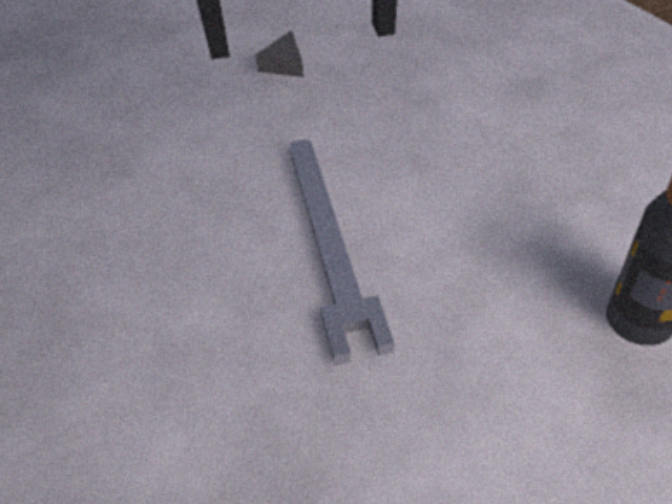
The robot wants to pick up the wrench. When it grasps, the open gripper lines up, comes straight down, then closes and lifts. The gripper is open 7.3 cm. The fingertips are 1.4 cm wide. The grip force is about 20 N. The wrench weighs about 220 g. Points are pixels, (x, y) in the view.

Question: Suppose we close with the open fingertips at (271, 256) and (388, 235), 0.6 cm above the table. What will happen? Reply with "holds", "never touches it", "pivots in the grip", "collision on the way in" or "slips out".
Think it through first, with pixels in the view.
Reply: Way in: clear.
The fingers overlap it by 0.3 cm from their tips.
Width at the pads: 1.4 cm
Once gripped, the pads press on it head-on.
Weight: about 220 g
Center of mass: (331, 247), 0.0 cm horizontally from the middle of where it's gripped
The pads can hold that.
Answer: holds
